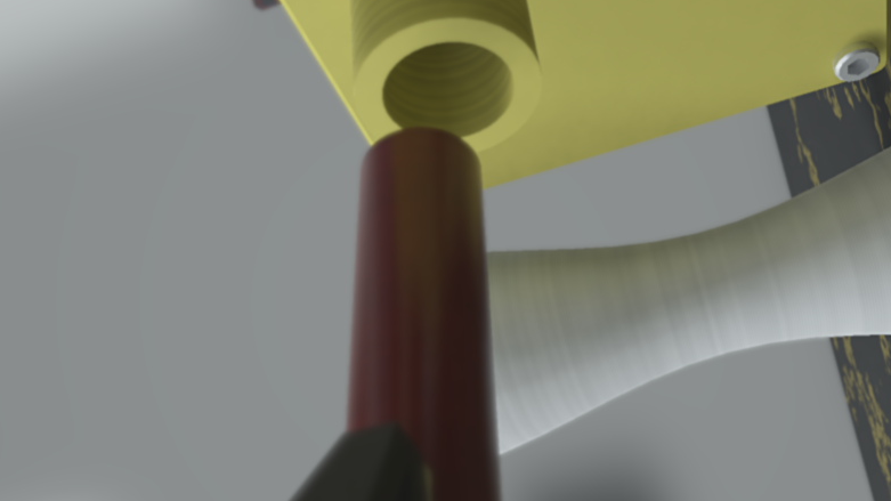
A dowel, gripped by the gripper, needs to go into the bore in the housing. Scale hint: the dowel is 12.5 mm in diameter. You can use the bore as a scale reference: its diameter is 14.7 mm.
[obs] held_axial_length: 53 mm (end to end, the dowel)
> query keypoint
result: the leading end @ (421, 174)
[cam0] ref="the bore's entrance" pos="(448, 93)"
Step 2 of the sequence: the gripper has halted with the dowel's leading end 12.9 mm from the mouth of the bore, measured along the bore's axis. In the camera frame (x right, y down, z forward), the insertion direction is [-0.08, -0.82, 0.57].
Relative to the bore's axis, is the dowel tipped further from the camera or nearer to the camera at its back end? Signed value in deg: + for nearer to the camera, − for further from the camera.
+7

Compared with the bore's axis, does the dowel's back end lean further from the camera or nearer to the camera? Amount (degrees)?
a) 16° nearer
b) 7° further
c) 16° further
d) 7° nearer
d

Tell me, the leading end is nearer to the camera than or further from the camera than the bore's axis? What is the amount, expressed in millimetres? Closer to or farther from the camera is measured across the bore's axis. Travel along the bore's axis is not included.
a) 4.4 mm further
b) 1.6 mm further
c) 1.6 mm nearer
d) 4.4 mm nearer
c

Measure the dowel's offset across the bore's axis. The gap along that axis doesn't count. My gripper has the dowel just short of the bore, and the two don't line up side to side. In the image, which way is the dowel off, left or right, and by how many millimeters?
Left, 3.8 mm

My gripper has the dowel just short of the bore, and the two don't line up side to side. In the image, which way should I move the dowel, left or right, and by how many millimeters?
Right, 3.8 mm

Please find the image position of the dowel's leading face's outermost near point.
(415, 126)

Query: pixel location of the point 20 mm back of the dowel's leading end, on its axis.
(421, 323)

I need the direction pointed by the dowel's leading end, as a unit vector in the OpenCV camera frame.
[-0.01, -0.75, 0.66]

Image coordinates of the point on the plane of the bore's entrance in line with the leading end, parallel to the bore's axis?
(412, 86)

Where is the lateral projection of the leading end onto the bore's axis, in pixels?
(458, 180)

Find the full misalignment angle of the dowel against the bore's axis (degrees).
8
